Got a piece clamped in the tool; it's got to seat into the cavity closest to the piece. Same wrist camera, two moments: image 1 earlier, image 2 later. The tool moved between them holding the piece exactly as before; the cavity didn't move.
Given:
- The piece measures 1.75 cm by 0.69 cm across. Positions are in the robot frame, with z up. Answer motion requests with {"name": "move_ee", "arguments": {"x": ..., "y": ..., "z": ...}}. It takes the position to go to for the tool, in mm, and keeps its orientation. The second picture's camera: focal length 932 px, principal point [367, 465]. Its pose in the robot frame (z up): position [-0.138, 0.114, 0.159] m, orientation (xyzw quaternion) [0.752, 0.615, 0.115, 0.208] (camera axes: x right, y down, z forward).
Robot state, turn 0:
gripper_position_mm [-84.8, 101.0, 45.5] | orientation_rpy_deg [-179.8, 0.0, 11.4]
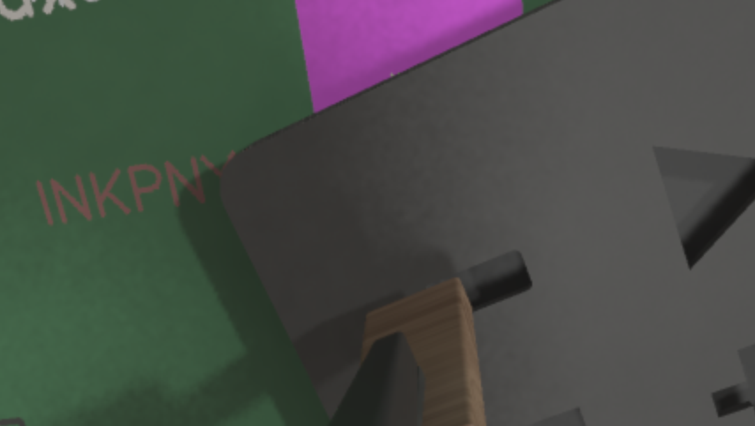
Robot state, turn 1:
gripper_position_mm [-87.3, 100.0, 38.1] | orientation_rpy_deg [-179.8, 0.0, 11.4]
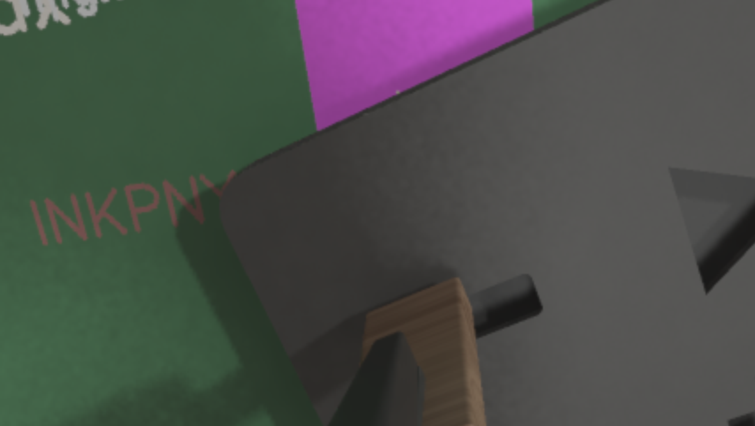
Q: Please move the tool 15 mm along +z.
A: {"name": "move_ee", "arguments": {"x": -87.3, "y": 100.0, "z": 53.1}}
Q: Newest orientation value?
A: [-179.8, 0.0, 11.4]
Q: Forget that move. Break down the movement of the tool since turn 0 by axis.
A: [-2.5, -1.0, -7.4]
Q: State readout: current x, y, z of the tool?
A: [-87.3, 100.0, 38.1]
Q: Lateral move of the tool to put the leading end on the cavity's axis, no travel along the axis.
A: {"name": "move_ee", "arguments": {"x": -83.7, "y": 111.5, "z": 38.1}}
